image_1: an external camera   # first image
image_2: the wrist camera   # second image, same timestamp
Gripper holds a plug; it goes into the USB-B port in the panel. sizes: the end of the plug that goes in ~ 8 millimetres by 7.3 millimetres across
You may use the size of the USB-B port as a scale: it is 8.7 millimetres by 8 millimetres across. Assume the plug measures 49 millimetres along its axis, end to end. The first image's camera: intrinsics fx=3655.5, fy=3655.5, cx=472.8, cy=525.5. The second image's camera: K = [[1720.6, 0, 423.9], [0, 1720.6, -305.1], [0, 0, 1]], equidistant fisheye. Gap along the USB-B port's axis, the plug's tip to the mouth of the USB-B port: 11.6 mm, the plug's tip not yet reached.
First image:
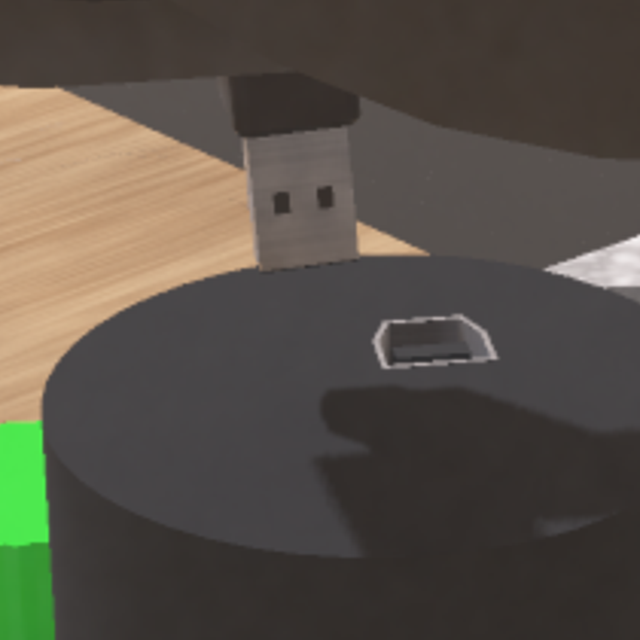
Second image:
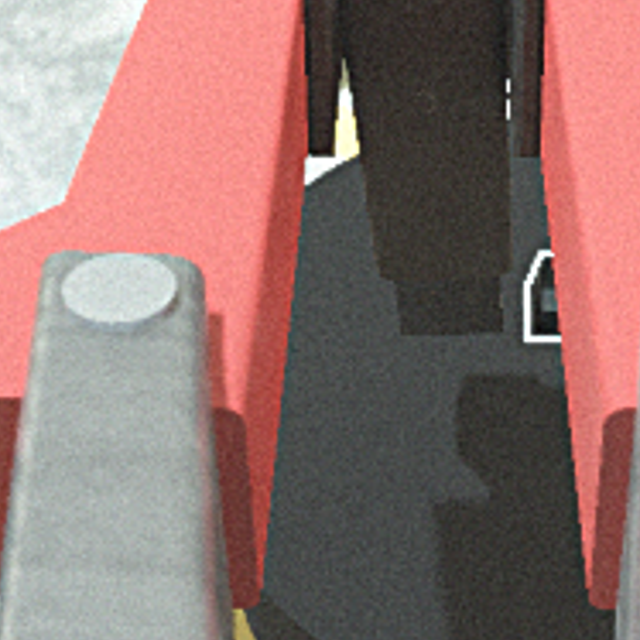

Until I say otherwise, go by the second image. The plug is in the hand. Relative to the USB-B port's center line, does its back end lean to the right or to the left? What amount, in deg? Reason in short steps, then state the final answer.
Bottom at (452, 298)
30 mm back along its center line: (430, 56)
If it were straight, that would be at (458, 93)
The difference has a component of 32.6 px to the left
At about 15.02 px/mm, that's 32.6 / 15.02 = 2.2 mm
Its back end leans asin(2.2 / 30) = 4° that way, so its bottom points to the right
=> Left, 4°
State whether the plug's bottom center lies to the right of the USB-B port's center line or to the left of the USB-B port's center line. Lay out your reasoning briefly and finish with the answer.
Bottom at (452, 298), USB-B port at (579, 295)
Gap along the axis ≈ 11.6 mm
Pushed straight in, it lands at (450, 358)
Its miss has a component of 122.0 px to the left
Scale that way ≈ 11.55 px/mm
Offset = 122.0 / 11.55 = 10.6 mm
=> Left
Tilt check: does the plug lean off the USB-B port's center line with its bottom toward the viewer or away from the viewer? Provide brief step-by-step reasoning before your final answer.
If it were straight, the plug would be seen about 27° from end-on
It's seen about 33° from end-on
Its back end leans 33 - 27 = 6° away from the viewer, so its bottom points toward the viewer
=> Toward
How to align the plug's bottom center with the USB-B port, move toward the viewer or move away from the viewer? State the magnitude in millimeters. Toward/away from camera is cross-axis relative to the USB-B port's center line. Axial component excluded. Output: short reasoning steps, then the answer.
The second image: bottom at (452, 298), USB-B port at (579, 295)
The first image: bottom at (304, 254), USB-B port at (431, 341)
Let g be the gap along the axis, d the offset away from the second image's camera, and s the offset to the right in the second image
s ≈ -10.6 mm
In the second image it looks -1.8 mm out along the axis: 0.46 g + 0.89 d + 0.07 s = -1.8
In the first image it looks 7.1 mm out along the axis: 0.9 g + 0.43 d + 0.02 s = 7.1
Solving: g = 11.5 mm, d = -7.2 mm
=> Away, 7.2 mm
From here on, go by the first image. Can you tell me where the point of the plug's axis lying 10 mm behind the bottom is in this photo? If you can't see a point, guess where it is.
(292, 135)
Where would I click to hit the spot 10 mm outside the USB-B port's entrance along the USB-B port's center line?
(430, 232)
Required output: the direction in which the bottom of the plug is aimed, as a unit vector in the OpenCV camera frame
[0.08, 0.92, 0.39]
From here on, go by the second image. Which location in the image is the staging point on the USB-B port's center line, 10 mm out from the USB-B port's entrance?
(588, 241)
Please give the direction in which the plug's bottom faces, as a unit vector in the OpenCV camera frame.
[0.06, 0.80, 0.60]
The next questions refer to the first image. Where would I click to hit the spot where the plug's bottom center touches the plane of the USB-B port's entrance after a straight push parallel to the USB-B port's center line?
(307, 383)
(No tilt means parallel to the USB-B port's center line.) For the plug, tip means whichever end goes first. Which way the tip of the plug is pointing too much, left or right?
It points too much to the right.
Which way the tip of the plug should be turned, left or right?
It should be turned to the left.
